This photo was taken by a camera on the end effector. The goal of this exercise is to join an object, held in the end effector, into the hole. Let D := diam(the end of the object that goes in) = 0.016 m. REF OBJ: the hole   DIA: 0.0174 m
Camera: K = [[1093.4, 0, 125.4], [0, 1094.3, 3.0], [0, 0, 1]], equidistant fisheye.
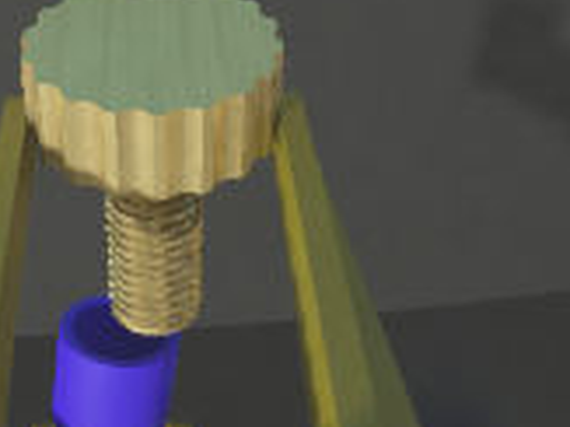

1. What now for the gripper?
Swing the object's tail end 6 deg to the right and 10 deg away from the viewer, pivoting on its leading end. Shift the object 5.7 mm to the left and 1.5 mm away from the viewer. Then push it straight in.
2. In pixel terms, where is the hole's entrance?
(120, 329)
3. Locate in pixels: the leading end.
(156, 305)
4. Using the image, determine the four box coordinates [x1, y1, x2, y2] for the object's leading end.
[115, 277, 197, 334]
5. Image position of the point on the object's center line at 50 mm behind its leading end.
(152, 65)
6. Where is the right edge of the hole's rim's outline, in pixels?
(168, 335)
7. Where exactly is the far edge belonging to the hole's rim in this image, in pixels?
(124, 302)
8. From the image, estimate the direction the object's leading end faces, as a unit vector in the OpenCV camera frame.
[0.03, 0.87, 0.49]
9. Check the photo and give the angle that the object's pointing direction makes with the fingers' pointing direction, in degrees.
90 deg
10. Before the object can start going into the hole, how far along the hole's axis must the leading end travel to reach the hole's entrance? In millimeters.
7.6 mm
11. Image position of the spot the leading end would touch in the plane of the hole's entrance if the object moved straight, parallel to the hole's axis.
(151, 338)
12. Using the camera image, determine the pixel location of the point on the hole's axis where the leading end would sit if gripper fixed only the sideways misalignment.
(124, 296)
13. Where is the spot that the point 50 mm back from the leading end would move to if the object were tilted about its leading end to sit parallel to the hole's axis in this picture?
(192, 42)
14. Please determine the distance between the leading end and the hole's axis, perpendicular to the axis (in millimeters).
5.9 mm
